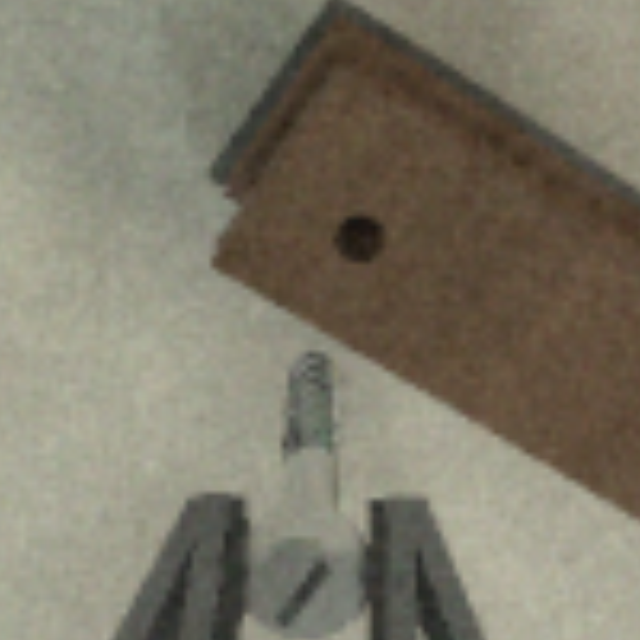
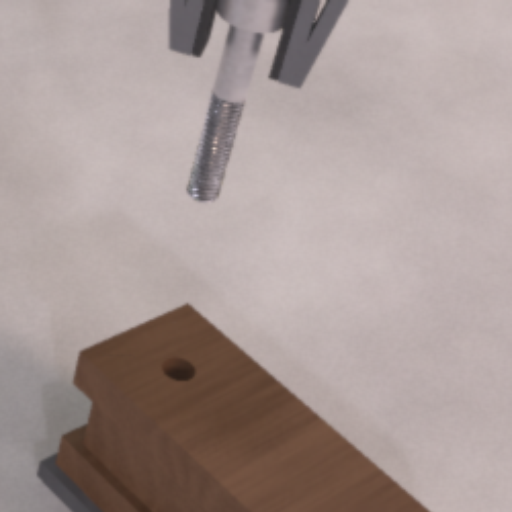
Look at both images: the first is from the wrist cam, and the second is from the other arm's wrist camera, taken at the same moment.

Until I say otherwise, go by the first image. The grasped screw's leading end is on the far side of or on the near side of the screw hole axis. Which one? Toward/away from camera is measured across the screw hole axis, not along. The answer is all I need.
Near side

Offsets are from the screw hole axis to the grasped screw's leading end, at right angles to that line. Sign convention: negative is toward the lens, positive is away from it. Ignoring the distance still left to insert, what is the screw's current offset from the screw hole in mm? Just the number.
-1.2

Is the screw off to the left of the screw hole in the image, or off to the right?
It's off to the left.

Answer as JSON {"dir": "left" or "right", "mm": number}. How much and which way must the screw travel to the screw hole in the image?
{"dir": "right", "mm": 4.0}
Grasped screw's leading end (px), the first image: (315, 373)
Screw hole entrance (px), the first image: (360, 239)
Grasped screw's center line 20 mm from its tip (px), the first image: (309, 493)
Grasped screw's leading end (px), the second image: (202, 194)
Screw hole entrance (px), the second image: (178, 369)
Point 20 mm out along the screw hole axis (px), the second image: (206, 274)
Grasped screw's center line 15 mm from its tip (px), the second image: (226, 105)
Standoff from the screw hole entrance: 32.7 mm
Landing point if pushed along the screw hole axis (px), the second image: (157, 357)
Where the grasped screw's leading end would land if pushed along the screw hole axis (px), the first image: (323, 227)

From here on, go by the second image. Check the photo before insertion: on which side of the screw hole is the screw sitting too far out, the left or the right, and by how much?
The left, 3.9 mm

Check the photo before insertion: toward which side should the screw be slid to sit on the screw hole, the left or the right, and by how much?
The right, 3.9 mm
